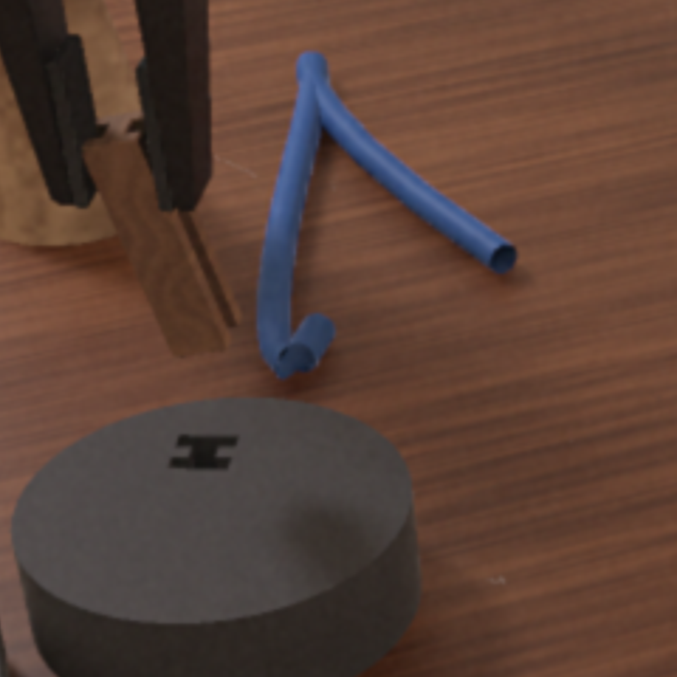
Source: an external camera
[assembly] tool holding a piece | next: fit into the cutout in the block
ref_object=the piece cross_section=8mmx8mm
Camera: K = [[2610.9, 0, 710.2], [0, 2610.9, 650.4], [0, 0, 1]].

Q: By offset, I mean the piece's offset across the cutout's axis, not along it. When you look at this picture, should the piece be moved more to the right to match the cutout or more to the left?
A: left

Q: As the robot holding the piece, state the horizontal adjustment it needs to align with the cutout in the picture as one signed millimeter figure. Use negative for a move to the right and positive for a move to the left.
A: +3.1 mm

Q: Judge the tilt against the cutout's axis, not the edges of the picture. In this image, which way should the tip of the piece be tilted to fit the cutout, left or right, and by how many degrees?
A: Left, 13.0 degrees
